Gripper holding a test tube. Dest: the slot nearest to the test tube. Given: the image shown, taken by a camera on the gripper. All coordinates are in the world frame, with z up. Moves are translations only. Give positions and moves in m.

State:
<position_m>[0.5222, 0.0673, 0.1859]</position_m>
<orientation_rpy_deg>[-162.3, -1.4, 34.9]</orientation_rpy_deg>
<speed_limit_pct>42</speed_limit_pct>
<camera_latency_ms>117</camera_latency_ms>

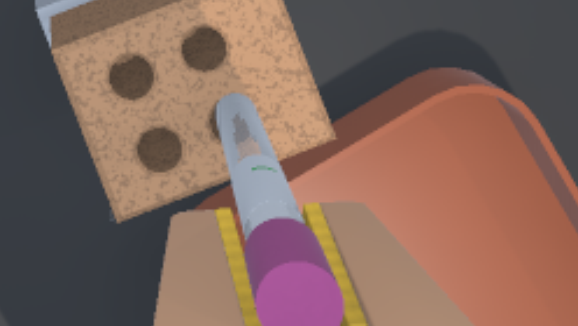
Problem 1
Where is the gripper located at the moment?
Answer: [0.5222, 0.0673, 0.1859]
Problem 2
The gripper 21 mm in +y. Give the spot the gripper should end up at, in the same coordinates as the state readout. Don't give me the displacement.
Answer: [0.5222, 0.0883, 0.1859]
